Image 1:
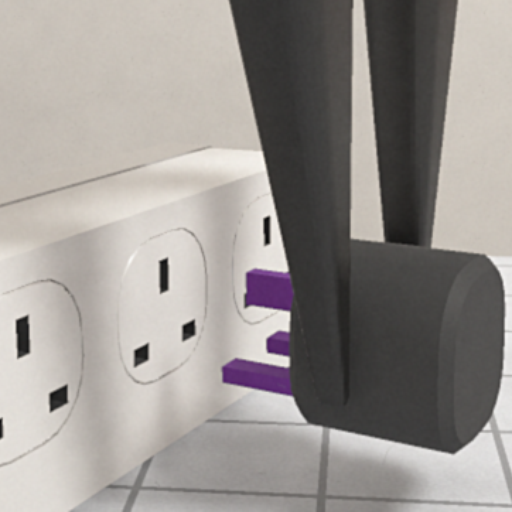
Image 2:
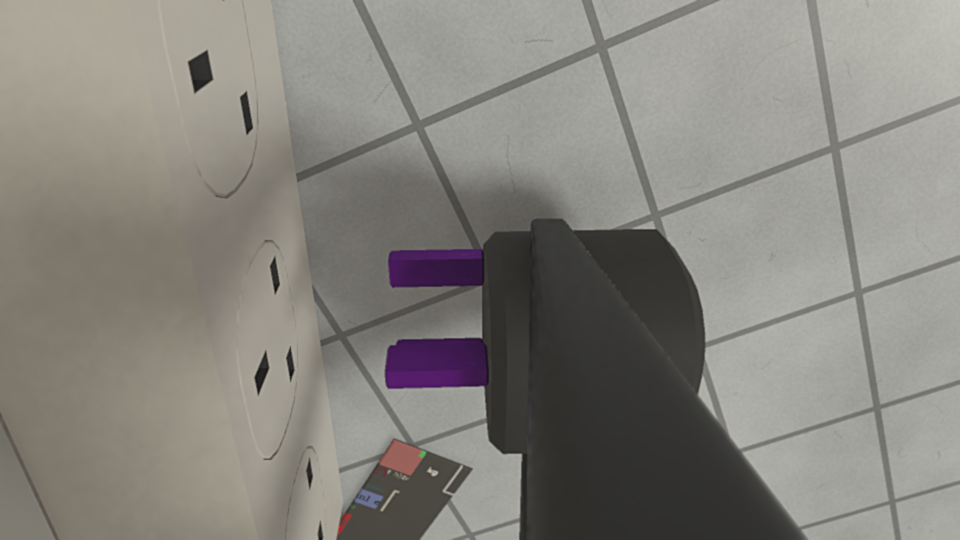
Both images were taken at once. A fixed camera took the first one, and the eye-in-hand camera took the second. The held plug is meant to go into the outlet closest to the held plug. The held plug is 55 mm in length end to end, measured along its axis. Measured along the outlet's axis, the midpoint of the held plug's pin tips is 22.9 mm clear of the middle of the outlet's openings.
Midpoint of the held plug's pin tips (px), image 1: (249, 316)
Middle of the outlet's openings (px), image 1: (164, 305)
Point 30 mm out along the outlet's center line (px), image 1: (274, 321)
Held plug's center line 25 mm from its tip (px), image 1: (347, 332)
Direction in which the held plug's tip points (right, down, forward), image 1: [-0.84, -0.08, 0.54]
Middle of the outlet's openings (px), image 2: (271, 348)
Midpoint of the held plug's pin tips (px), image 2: (389, 342)
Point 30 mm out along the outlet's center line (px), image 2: (425, 345)
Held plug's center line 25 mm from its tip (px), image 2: (517, 339)
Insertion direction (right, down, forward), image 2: [-1.00, 0.02, -0.03]
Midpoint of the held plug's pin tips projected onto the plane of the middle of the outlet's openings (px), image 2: (271, 344)
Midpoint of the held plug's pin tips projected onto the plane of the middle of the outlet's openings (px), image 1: (167, 304)
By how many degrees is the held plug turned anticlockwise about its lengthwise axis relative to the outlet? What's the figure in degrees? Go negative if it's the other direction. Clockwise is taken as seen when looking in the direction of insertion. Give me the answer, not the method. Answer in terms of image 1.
1
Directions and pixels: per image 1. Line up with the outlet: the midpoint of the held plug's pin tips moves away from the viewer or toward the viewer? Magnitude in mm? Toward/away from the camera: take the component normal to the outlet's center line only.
Toward, 0.9 mm
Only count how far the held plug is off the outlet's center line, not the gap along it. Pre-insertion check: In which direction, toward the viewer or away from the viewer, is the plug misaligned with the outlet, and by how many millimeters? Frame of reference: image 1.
Away from the viewer, 0.9 mm
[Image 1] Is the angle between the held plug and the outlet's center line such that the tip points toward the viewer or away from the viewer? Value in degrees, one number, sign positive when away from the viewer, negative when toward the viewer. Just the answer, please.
0
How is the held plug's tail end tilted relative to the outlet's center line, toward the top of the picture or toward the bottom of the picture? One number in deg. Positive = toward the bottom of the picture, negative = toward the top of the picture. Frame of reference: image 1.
1
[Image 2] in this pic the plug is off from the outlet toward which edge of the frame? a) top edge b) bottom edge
a
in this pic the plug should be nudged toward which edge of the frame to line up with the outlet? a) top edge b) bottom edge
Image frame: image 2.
b
